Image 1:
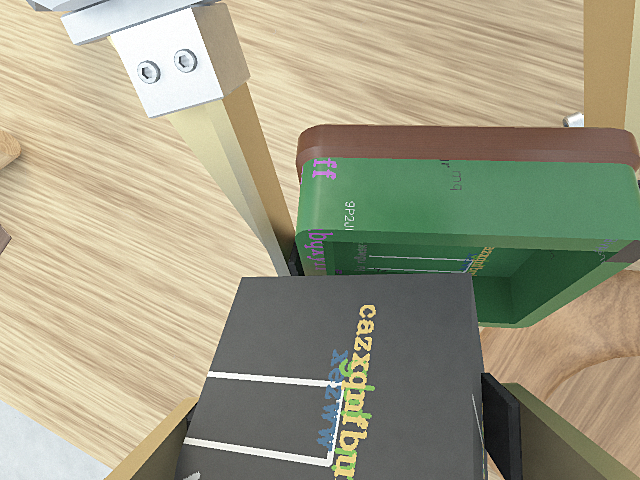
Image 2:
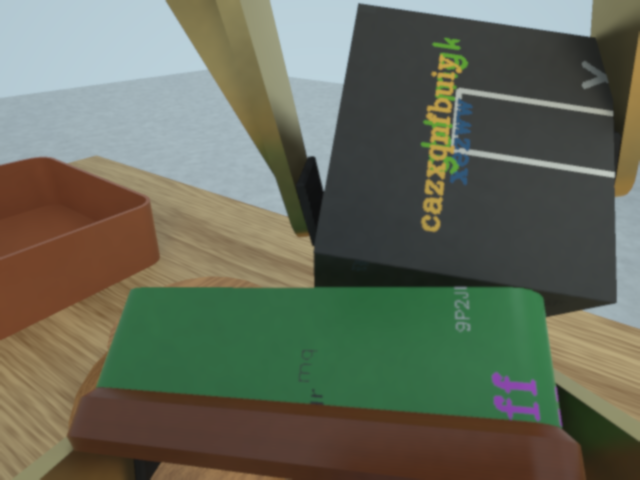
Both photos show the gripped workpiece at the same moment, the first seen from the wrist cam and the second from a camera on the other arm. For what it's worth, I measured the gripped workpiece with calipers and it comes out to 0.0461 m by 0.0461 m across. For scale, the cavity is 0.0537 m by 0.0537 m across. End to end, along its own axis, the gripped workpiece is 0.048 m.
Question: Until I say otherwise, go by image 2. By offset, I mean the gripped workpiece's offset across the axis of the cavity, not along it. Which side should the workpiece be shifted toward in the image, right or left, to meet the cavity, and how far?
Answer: Left, 15.3 mm
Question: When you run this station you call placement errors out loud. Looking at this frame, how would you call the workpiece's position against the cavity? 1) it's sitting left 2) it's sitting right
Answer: 2
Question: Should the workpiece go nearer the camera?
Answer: No
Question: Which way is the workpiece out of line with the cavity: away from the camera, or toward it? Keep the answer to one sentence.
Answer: It is out of line toward the camera.
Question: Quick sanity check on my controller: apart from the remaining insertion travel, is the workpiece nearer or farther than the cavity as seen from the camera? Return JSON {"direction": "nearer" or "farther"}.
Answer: {"direction": "nearer"}
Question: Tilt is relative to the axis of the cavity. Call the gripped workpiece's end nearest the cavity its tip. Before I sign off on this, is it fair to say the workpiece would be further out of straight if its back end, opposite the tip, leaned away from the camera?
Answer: No
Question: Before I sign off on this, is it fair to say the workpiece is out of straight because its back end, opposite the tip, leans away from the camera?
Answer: No
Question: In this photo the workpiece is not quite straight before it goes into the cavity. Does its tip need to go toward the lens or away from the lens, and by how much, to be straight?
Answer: Toward the lens, 12°
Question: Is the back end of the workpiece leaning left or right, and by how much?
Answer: Right, 5°
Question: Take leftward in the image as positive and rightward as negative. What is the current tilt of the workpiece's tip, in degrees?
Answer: 5°
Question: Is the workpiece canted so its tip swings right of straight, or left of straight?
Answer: Left
